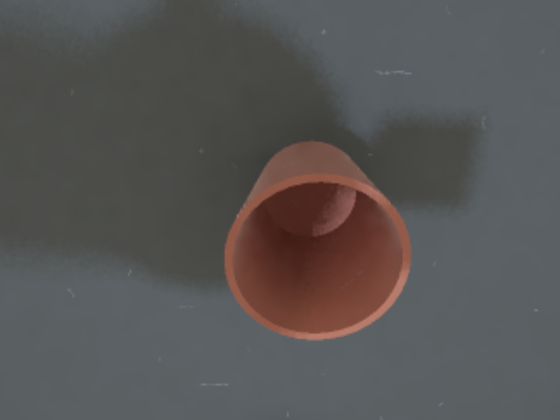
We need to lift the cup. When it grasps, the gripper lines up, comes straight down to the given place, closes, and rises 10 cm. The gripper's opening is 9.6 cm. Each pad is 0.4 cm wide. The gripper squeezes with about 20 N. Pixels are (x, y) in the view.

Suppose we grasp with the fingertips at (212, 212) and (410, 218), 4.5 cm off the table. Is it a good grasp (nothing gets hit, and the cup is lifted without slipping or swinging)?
Yes.
